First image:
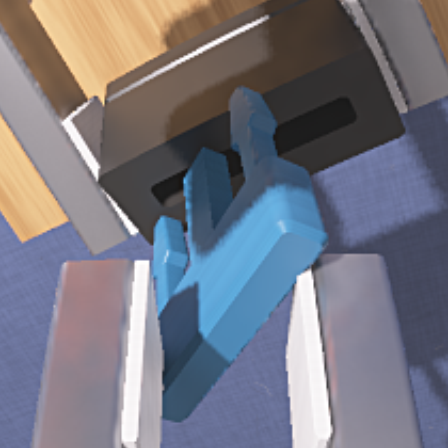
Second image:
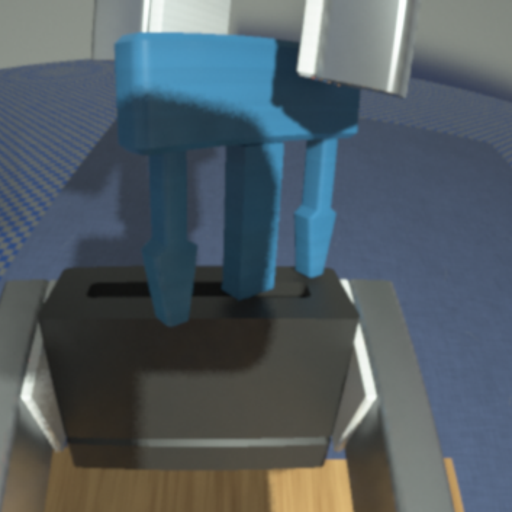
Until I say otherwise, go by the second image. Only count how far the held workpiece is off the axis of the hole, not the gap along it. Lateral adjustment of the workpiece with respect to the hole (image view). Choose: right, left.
Left

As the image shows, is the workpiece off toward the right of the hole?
Yes

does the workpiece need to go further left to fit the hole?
yes

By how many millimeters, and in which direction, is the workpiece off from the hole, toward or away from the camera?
1.8 mm toward the camera

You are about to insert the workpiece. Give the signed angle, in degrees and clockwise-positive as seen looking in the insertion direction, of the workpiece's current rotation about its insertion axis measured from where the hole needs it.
-35°

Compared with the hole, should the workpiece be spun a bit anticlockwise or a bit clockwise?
clockwise

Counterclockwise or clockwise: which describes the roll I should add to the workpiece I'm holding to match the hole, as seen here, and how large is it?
Clockwise, 35°.

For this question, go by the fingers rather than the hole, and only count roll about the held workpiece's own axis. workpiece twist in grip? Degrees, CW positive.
+29°

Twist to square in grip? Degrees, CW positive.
-29°

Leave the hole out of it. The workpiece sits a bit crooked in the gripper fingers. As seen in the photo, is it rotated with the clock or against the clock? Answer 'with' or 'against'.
with
